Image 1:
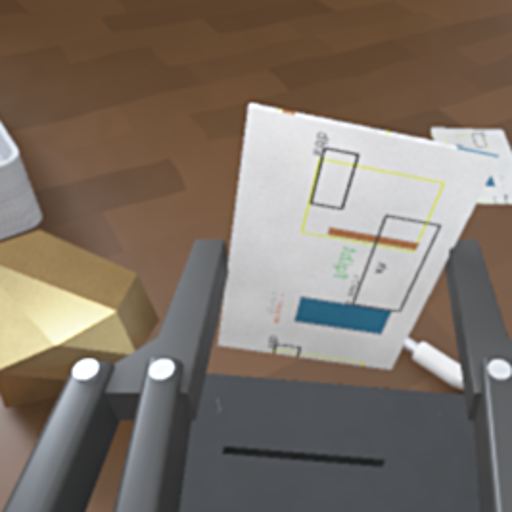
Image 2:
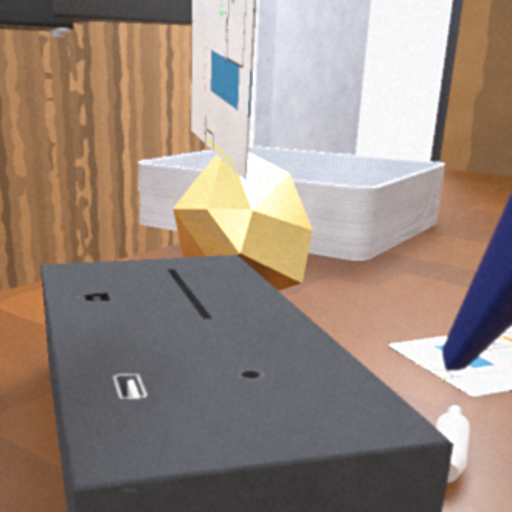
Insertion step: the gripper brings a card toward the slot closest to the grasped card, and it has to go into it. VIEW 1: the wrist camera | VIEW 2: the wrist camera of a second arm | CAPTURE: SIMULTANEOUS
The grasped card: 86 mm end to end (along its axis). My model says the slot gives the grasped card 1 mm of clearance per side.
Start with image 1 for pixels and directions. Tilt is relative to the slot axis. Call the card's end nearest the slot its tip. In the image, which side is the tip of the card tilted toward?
Left
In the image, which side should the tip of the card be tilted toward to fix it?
Right
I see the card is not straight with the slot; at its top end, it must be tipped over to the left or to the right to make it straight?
It must be tipped to the left.
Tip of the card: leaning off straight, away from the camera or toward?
Away
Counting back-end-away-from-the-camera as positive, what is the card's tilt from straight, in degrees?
-3 degrees
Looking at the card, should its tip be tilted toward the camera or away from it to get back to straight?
toward
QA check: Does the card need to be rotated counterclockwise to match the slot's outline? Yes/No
No
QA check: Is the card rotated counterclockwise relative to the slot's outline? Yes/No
Yes
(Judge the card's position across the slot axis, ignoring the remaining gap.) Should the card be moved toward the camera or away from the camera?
toward the camera
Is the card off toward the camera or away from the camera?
away from the camera
